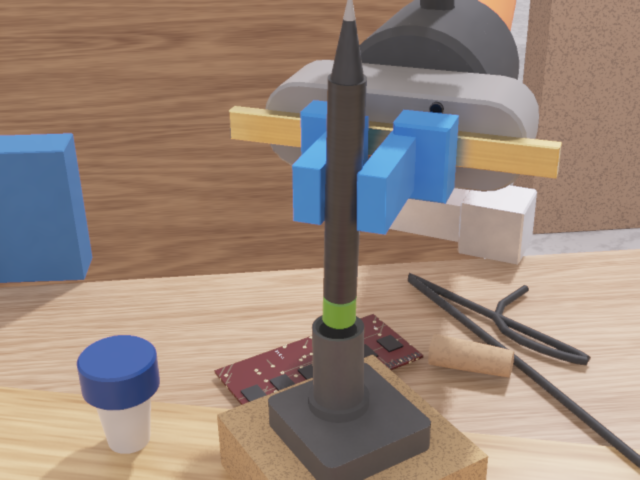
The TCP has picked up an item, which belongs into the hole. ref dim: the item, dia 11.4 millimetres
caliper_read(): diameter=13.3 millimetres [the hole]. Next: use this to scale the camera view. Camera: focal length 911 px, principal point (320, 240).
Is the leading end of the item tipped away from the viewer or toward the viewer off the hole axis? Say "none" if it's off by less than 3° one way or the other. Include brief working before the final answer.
If it were straight, the item would be seen about 56° from end-on
It's seen about 51° from end-on
Its top leans 56 - 51 = 5° toward the viewer, so its leading end points away from the viewer
=> Away

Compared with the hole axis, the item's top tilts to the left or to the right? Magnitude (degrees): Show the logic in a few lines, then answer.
Leading end at (339, 320)
50 mm back along its center line: (343, 194)
If it were straight, that would be at (337, 188)
The difference has a component of 5.4 px to the right
At about 3.18 px/mm, that's 5.4 / 3.18 = 1.7 mm
Its top leans asin(1.7 / 50) = 2° that way, so its leading end points to the left
=> Right, 2°

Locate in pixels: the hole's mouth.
(338, 326)

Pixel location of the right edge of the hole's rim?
(357, 326)

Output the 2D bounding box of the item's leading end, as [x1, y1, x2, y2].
[325, 311, 352, 328]

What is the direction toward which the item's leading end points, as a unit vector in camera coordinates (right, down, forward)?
[-0.02, 0.83, 0.55]

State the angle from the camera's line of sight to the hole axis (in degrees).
56°

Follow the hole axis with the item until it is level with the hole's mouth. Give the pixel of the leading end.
(339, 326)
